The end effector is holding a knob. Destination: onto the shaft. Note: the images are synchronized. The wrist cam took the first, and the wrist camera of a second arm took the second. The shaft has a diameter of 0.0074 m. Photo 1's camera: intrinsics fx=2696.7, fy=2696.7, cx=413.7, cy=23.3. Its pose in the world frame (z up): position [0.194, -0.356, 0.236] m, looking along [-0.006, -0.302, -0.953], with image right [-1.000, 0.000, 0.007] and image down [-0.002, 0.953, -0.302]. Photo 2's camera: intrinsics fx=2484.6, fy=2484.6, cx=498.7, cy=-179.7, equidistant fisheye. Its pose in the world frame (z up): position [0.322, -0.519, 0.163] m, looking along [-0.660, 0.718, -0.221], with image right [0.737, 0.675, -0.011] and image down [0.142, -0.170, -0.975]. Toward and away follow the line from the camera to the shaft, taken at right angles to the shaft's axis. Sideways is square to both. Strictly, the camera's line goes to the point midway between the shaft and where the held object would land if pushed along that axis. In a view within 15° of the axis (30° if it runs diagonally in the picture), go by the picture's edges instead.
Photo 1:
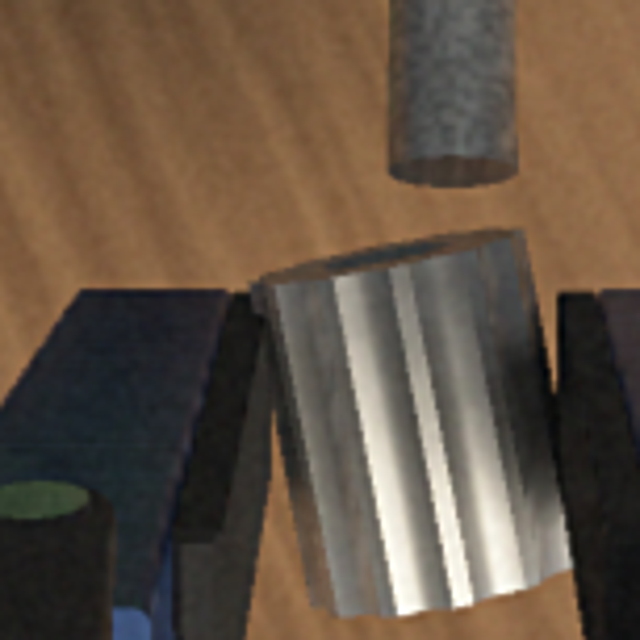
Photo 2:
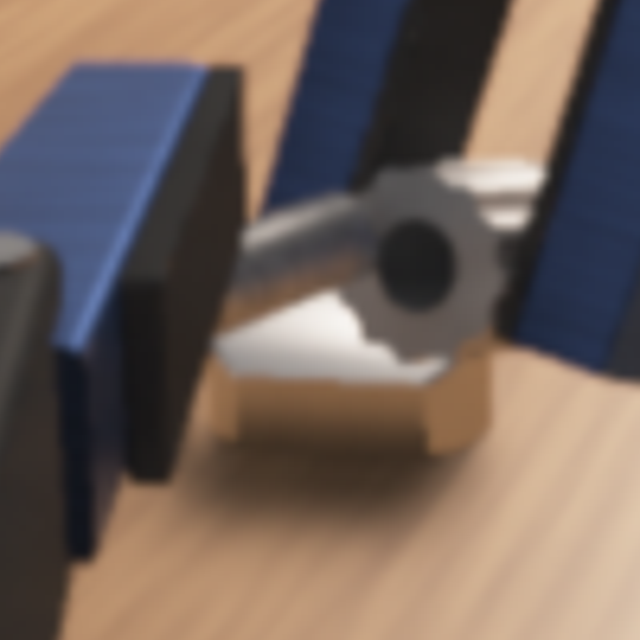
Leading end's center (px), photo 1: [386, 255]
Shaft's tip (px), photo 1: [452, 172]
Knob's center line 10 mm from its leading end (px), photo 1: [419, 427]
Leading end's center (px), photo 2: [415, 265]
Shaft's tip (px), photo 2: [343, 237]
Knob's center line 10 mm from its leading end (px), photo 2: [479, 260]
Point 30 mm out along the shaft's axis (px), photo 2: [591, 138]
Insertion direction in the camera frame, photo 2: [-0.68, 0.17, -0.72]
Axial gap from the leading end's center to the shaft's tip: 4.2 mm
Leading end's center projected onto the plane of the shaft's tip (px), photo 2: [378, 281]
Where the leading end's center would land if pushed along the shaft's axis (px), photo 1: [386, 183]
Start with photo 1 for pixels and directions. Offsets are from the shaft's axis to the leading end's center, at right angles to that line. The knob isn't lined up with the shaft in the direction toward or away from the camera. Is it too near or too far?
Too far
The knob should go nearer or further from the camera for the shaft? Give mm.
Nearer, 2.7 mm.
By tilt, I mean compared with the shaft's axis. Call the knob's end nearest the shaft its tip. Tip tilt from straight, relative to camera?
17.9° toward the camera.
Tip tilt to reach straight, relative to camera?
17.9° away from the camera.
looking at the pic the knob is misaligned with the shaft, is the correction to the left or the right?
to the right
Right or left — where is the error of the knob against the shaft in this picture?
Left
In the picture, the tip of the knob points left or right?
left
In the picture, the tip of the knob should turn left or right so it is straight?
right
